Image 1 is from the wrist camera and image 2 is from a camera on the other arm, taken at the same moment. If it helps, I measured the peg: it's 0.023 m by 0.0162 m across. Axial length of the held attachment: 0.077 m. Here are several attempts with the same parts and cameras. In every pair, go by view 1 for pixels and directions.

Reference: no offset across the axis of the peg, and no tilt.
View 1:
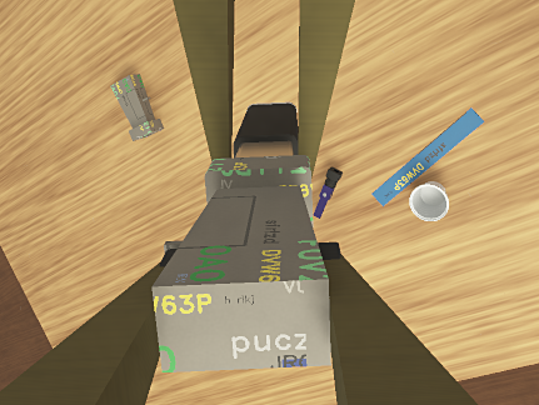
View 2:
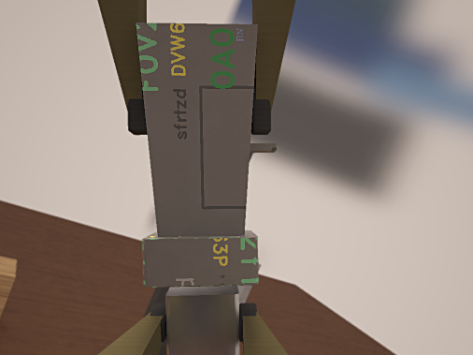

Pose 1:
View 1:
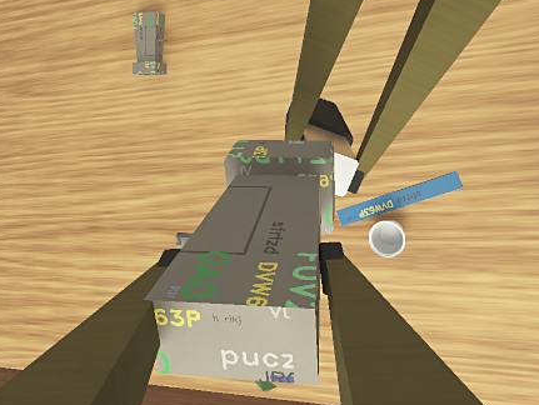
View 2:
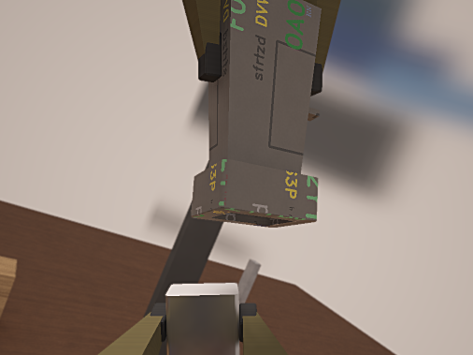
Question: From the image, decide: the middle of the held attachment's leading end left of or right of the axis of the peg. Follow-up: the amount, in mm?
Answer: left, 14.8 mm
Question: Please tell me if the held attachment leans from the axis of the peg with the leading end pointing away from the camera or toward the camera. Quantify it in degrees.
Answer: toward, 7°
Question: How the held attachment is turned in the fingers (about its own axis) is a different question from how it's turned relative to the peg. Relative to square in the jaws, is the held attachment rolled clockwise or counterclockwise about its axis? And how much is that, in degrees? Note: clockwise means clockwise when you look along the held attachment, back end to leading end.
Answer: counterclockwise, 1°
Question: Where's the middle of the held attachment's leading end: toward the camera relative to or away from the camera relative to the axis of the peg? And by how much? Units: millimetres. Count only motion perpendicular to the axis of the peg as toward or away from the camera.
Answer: toward, 7.0 mm
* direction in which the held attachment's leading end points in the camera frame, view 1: [0.13, -0.37, 0.92]

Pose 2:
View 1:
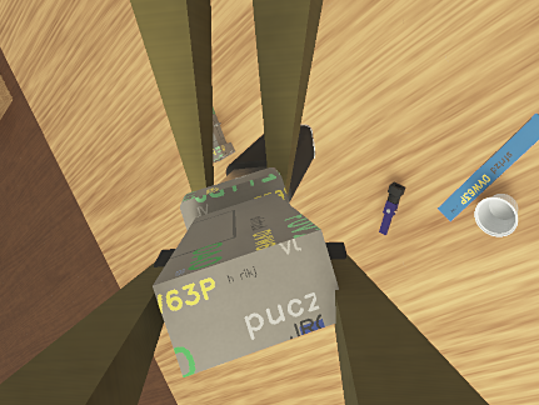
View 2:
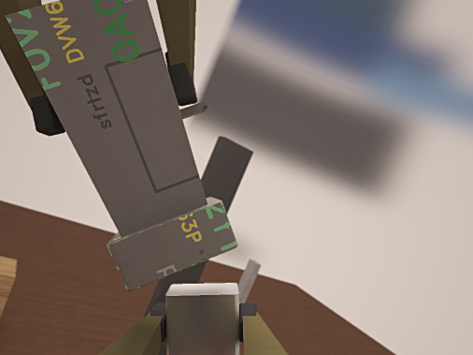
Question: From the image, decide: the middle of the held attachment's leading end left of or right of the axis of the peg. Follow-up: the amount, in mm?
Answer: right, 6.1 mm
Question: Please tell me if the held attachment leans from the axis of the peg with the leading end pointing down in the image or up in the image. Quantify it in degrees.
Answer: down, 9°
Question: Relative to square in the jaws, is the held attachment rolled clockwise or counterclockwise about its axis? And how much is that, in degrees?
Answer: counterclockwise, 14°
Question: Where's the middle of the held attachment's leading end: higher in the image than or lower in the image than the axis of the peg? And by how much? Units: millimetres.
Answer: higher, 4.2 mm
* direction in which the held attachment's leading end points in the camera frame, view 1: [-0.14, -0.06, 0.99]

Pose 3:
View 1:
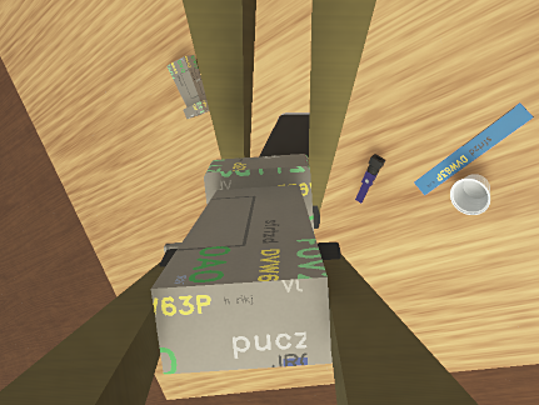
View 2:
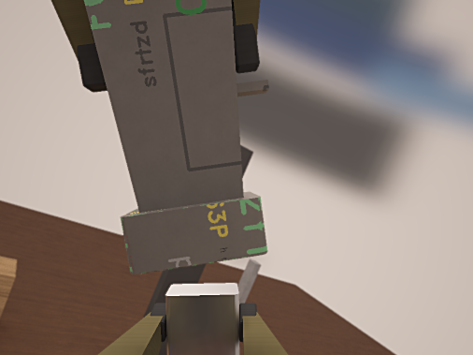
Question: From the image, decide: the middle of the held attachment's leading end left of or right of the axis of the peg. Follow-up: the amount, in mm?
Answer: left, 7.2 mm
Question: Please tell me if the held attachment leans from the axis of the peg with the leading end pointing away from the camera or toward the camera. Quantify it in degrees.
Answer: away, 7°
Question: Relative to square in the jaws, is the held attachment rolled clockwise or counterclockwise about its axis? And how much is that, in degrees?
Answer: counterclockwise, 1°
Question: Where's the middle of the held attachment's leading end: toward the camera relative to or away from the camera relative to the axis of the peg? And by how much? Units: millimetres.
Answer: toward, 17.0 mm
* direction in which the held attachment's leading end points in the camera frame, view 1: [-0.01, -0.23, 0.97]
